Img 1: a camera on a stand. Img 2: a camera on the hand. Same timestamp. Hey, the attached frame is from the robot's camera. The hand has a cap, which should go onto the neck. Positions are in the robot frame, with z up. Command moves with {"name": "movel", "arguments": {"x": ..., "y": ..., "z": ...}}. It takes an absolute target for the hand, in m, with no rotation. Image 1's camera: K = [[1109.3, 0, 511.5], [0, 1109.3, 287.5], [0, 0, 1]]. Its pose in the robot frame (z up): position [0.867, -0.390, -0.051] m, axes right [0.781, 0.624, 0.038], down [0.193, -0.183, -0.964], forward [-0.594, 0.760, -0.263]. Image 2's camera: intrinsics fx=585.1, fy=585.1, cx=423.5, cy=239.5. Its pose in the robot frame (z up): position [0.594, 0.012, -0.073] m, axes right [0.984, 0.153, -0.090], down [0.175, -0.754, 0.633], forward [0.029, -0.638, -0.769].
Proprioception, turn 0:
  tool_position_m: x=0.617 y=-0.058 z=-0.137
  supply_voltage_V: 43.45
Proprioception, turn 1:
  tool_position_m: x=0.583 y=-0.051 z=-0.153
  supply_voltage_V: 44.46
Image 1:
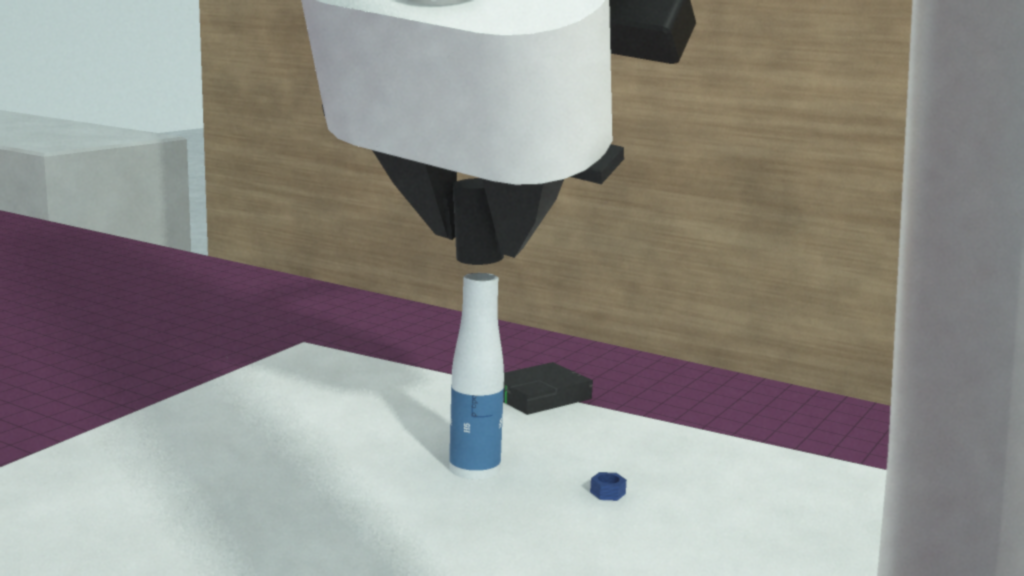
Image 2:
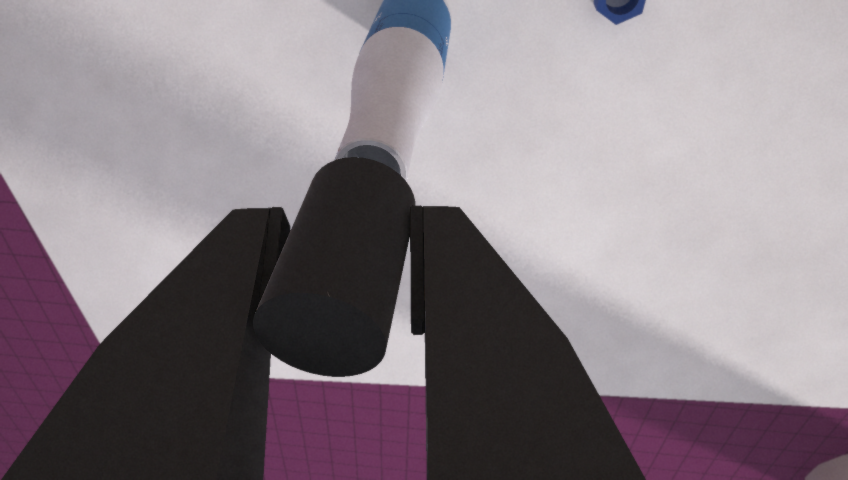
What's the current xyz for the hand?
x=0.583 y=-0.051 z=-0.153
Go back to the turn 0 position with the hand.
{"name": "movel", "arguments": {"x": 0.617, "y": -0.058, "z": -0.137}}
